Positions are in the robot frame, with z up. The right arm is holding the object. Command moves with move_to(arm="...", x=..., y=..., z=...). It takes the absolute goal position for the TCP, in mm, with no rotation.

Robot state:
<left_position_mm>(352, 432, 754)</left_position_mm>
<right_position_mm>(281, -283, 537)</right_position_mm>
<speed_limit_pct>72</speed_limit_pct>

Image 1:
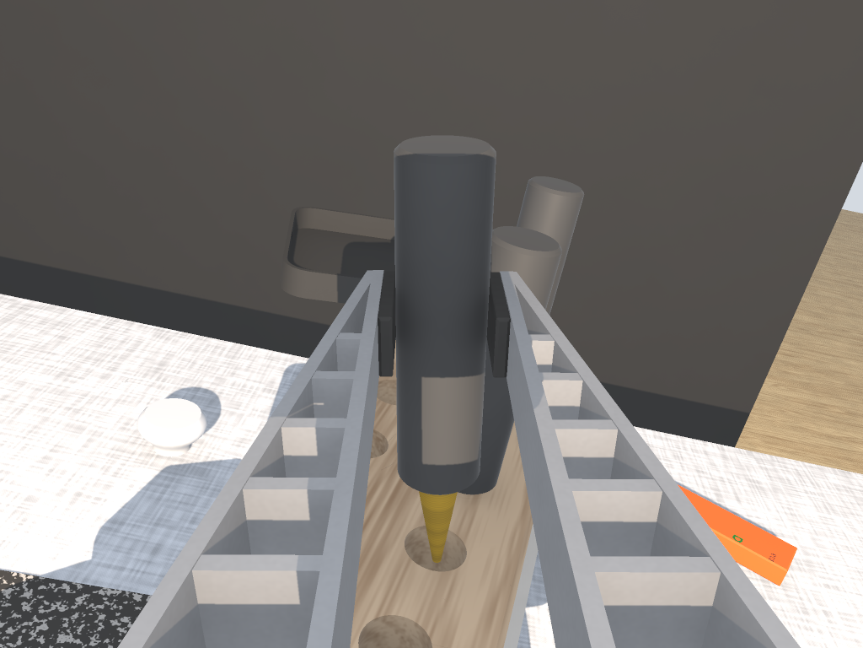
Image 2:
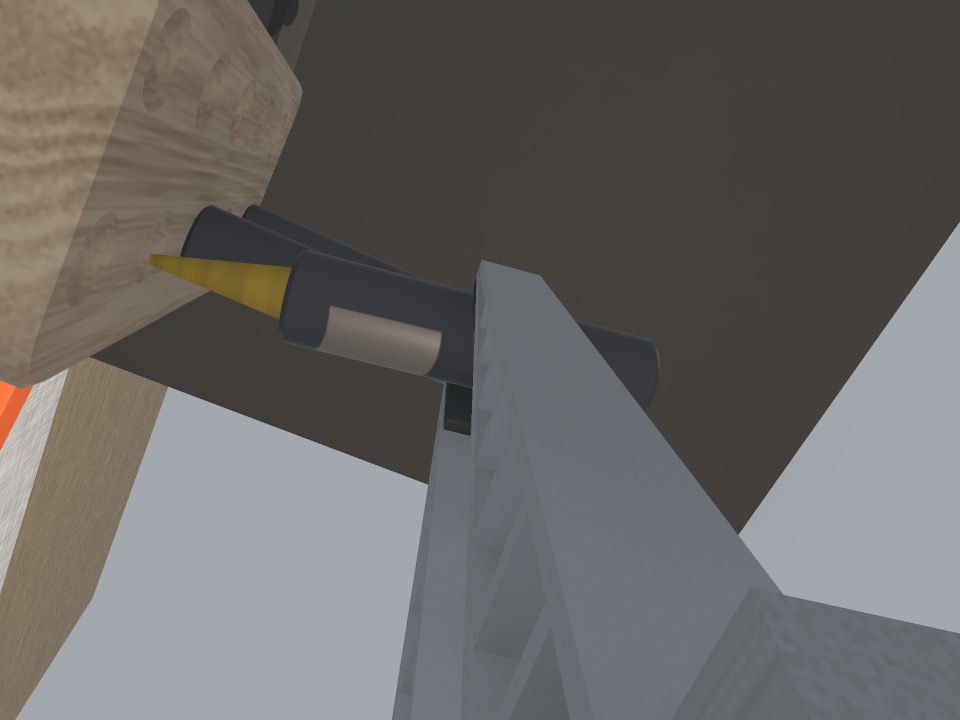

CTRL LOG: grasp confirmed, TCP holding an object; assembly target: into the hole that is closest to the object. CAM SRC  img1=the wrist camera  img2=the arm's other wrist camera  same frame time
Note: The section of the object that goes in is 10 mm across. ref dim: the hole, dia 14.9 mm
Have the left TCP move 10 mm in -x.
move_to(arm="left", x=342, y=432, z=754)
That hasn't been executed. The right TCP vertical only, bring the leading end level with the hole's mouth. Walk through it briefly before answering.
Now at (281, -283, 537)
Move by (0, 0, -1)
x: 281 + 0 = 281
y: -283 + 0 = -283
z: 537 - 1 = 536
Answer: move_to(arm="right", x=281, y=-283, z=536)
